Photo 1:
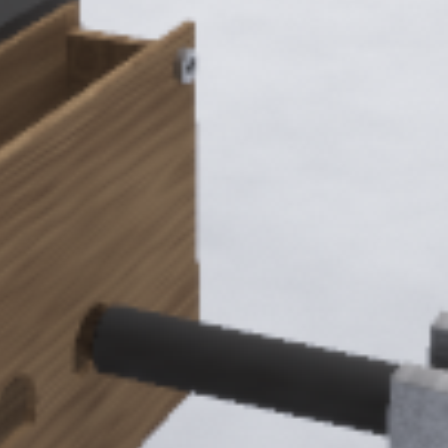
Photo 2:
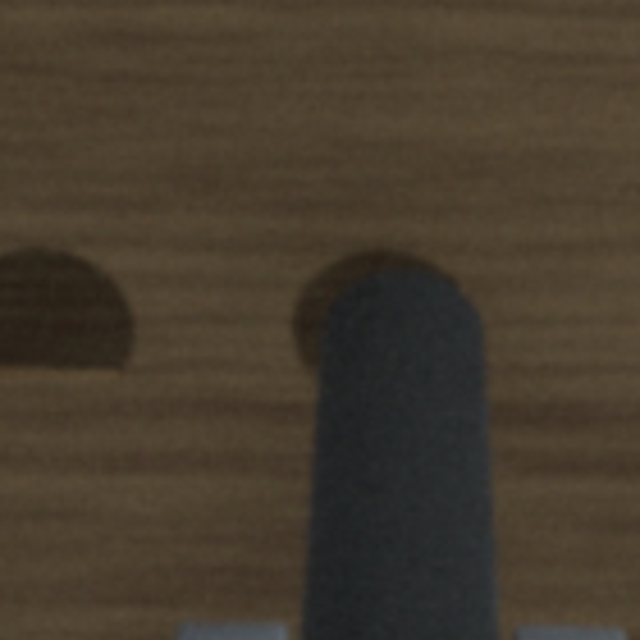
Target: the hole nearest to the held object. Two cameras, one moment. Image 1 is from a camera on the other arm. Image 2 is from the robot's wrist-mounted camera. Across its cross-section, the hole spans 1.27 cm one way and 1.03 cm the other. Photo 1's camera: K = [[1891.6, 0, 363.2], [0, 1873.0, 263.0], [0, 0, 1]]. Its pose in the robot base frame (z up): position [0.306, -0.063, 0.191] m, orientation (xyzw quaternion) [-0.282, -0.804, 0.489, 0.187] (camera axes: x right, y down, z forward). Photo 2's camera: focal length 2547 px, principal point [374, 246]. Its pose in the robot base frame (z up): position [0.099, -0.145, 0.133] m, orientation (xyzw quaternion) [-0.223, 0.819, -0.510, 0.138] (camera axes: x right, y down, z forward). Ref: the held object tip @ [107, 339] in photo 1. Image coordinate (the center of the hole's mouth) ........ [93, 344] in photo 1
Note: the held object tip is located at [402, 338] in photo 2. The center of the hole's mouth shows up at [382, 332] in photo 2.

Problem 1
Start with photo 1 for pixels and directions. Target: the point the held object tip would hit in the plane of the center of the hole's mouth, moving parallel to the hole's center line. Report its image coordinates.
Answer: [97, 337]
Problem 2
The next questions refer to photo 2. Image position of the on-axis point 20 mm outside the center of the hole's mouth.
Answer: [379, 485]
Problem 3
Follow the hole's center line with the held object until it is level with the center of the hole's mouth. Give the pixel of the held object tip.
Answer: [402, 327]
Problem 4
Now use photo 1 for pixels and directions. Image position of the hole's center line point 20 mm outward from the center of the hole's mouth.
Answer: [214, 370]
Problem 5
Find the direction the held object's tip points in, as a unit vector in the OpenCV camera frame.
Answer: [-0.93, -0.18, 0.31]
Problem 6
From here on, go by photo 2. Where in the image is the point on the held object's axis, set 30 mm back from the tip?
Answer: [400, 585]
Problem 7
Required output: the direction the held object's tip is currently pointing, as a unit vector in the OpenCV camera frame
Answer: [0.01, -0.44, 0.90]
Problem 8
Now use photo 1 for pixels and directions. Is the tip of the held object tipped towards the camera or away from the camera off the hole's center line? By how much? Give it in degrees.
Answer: 0 deg
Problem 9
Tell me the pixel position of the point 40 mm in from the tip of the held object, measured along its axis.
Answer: [354, 393]
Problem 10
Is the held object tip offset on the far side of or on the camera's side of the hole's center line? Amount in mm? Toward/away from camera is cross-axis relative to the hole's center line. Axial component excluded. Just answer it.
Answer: Far side, 0.9 mm
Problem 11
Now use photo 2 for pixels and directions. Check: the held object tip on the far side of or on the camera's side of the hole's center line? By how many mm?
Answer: Camera's side, 0.5 mm
